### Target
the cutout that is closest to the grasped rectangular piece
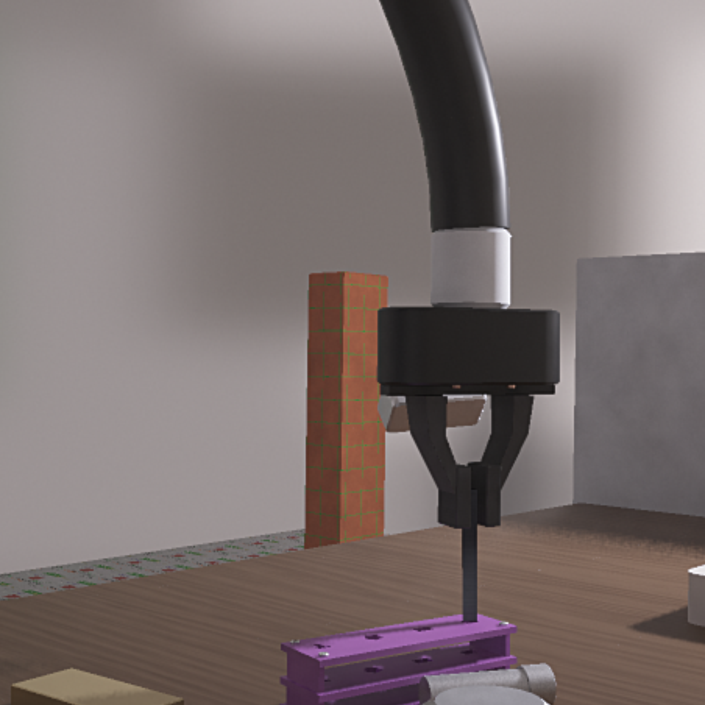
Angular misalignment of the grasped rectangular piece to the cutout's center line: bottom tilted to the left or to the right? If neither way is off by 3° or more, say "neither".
neither

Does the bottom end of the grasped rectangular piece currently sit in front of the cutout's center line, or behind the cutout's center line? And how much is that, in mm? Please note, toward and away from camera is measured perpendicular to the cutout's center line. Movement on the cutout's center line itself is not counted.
Can't tell exactly from this view: somewhere between 11.0 mm in front and 5.0 mm behind. I'd look again from closer, or from another side.

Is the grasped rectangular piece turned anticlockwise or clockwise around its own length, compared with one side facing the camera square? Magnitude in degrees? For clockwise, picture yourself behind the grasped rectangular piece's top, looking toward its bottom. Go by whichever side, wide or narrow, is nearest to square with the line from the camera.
Can't tell exactly from this view: somewhere between 9.0° clockwise and 40.0° anticlockwise. A closer look or another angle would help.

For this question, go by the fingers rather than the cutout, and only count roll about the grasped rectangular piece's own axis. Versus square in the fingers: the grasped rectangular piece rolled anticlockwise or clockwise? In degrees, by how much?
Unclear from this view: somewhere between 66.0° clockwise and 17.0° clockwise. I'd look again from closer, or from another side.

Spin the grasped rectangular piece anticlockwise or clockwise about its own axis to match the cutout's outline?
anticlockwise

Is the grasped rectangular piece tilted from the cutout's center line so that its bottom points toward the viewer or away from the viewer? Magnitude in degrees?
toward, 2.1°
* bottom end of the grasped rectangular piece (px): x=469, y=620
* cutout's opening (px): x=469, y=621
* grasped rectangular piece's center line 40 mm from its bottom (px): x=469, y=549
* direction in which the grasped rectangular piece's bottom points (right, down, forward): [0.00, 1.00, -0.04]
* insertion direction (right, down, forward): [-0.02, 1.00, 0.00]
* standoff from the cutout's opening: 0.3 mm
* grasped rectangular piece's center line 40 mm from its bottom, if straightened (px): x=471, y=549
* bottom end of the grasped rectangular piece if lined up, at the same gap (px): x=469, y=620
